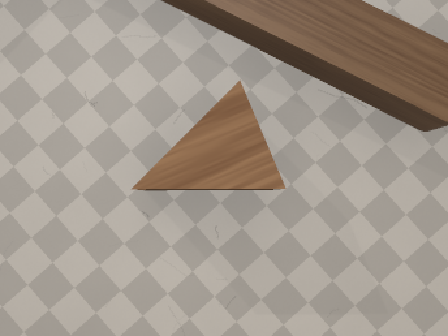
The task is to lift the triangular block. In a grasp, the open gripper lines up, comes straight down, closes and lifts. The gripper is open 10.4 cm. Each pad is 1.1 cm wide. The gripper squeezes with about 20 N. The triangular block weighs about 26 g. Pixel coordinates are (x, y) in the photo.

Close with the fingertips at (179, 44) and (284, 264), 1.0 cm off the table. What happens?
It's held firmly, and lifts cleanly.
